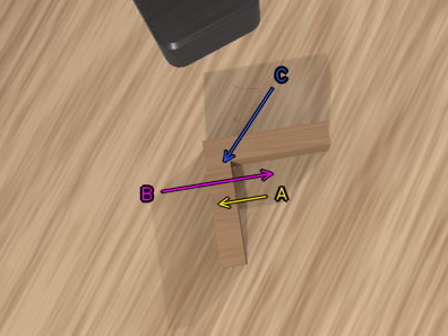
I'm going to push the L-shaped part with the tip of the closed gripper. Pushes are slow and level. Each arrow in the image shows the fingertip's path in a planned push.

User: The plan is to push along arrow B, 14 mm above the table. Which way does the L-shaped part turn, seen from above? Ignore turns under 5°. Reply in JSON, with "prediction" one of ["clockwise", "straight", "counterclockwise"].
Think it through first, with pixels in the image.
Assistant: The push goes from (162, 191) to (271, 173).
In the image, it goes mostly right.
The center of mass is at (249, 176).
The push's line passes through the center of mass.
Pushing right, through the center of mass, slides it with almost no turn.
Answer: {"prediction": "straight"}
